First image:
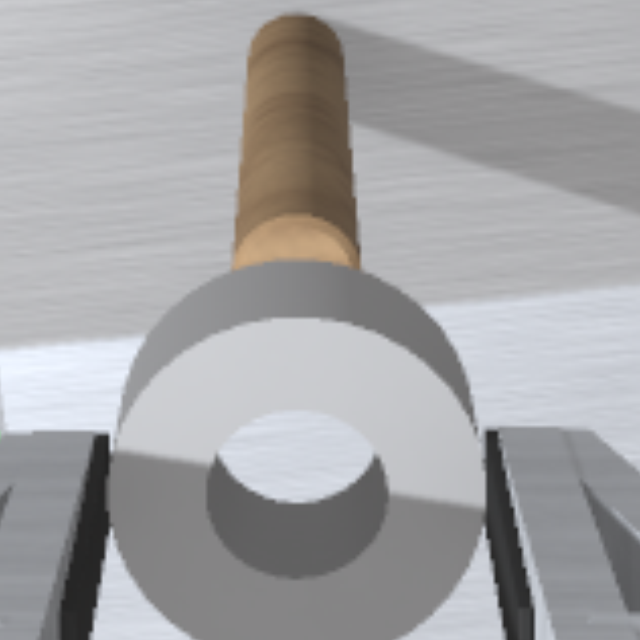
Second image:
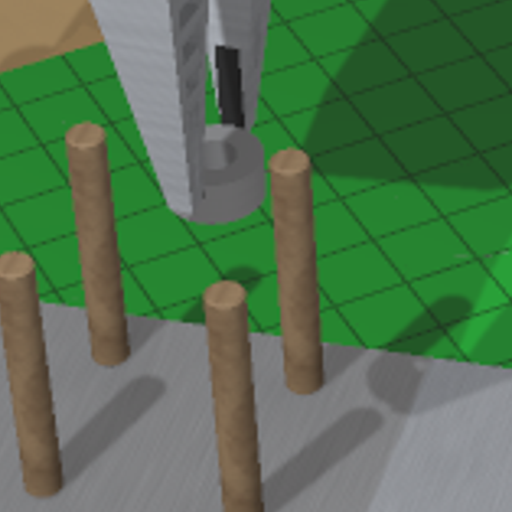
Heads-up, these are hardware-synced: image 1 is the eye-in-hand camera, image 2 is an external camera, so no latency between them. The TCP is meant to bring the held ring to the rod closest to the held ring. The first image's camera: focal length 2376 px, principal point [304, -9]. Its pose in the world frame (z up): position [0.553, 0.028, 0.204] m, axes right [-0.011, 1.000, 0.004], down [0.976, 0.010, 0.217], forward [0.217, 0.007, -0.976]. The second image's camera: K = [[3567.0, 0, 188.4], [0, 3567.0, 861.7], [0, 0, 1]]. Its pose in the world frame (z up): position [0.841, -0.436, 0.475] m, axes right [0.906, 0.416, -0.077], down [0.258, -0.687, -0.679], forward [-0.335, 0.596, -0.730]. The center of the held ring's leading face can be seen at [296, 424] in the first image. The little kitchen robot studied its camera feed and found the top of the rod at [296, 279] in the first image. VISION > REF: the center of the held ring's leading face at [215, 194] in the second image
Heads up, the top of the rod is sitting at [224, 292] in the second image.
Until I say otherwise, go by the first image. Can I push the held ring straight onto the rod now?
Yes. It's lined up and straight, so push it straight on.

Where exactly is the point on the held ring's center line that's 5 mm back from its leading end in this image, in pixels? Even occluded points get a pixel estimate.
[297, 464]

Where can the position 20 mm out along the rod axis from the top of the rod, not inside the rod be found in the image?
[297, 407]

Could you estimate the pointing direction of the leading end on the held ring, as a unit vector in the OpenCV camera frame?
[0.00, -0.22, 0.98]

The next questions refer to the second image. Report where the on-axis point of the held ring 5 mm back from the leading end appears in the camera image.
[214, 171]

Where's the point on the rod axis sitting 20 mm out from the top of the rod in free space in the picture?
[216, 203]

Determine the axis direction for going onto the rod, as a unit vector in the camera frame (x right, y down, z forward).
[0.08, 0.68, 0.73]

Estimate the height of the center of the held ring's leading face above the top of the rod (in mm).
22.1 mm

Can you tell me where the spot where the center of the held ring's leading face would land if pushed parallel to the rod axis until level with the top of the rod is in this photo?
[224, 292]

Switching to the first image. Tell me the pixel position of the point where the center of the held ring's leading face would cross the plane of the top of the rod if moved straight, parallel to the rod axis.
[296, 279]

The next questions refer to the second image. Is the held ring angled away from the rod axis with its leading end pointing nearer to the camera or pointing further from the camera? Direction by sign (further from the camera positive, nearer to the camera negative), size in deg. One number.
+0.2
